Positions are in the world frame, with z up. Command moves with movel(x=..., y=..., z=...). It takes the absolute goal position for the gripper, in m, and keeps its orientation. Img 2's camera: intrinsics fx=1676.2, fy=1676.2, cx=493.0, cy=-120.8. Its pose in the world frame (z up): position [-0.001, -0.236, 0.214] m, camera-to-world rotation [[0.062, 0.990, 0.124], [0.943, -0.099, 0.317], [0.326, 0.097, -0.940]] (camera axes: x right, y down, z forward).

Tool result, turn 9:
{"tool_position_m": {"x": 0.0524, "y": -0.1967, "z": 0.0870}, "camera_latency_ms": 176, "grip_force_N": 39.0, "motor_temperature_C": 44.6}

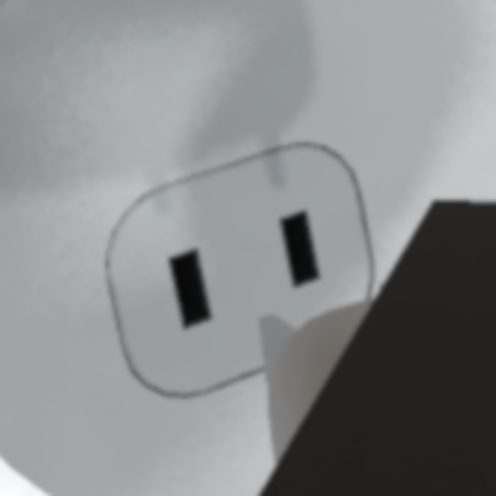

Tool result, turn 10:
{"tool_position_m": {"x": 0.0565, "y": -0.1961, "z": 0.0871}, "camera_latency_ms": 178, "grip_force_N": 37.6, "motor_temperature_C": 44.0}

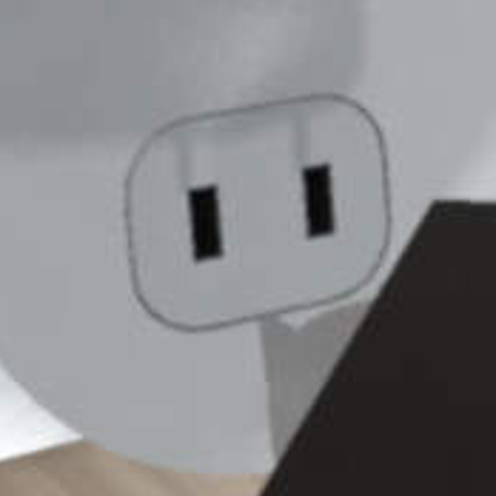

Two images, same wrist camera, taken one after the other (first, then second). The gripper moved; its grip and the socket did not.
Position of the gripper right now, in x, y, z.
{"x": 0.0565, "y": -0.1961, "z": 0.0871}
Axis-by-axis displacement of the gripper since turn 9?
{"x": 0.0041, "y": 0.0006, "z": 0.0001}
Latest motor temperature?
44.0 C
